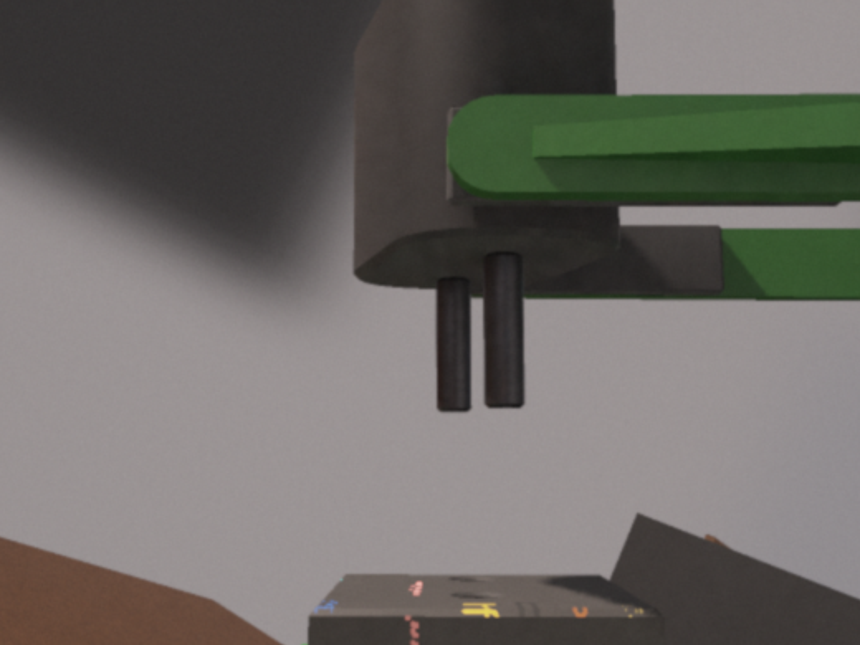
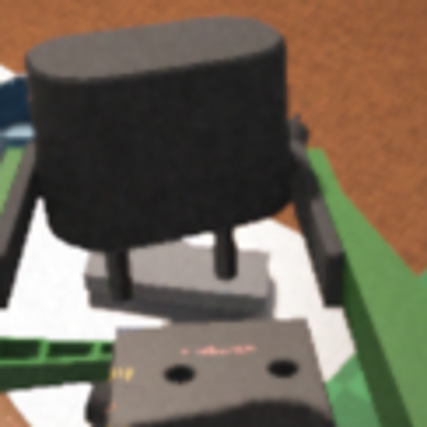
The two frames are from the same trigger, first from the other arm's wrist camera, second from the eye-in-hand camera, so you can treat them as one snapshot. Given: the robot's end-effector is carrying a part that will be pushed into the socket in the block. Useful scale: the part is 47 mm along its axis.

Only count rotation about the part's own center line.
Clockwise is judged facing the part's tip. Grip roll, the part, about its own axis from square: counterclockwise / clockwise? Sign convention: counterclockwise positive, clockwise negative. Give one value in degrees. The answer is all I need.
-15
